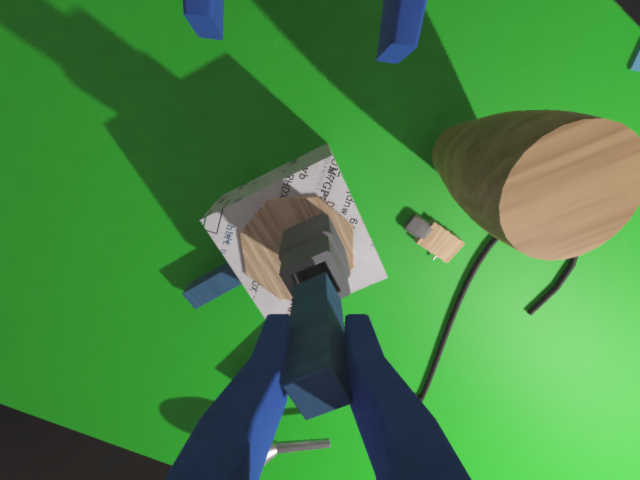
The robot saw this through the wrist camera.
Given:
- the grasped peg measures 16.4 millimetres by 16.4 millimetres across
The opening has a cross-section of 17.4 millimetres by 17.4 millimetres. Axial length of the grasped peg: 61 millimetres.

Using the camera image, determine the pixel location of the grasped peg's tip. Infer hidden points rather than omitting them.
(317, 292)
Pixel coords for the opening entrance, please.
(315, 283)
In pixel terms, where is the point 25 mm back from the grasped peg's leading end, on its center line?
(317, 324)
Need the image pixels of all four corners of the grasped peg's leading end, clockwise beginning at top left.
(295, 285), (325, 272), (339, 298), (310, 310)
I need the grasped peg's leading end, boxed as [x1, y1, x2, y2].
[295, 272, 339, 310]
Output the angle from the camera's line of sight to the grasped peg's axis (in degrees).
30.6
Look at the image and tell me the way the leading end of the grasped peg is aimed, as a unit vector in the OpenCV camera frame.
[0.00, -0.38, 0.93]
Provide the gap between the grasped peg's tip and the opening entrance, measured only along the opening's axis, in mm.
4
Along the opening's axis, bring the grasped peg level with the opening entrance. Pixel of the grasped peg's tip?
(317, 287)
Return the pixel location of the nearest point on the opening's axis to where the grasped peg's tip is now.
(315, 287)
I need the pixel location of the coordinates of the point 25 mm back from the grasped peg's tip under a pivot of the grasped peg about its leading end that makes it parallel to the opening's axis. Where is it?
(319, 325)
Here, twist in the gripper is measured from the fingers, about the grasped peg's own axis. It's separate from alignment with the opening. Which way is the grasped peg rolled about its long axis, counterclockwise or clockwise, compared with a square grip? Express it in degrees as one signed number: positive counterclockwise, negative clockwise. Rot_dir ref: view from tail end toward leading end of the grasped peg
26.5
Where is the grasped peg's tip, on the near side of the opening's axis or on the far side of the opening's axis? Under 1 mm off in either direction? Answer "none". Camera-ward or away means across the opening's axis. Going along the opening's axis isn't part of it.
Far side
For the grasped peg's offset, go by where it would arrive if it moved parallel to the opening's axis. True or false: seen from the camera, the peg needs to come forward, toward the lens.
True
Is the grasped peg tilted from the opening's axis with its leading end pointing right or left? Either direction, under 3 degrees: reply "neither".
neither
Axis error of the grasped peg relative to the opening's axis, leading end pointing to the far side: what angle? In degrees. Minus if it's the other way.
1.4
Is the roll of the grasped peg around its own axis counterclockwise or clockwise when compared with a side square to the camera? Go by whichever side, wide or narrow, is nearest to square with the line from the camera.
Counterclockwise
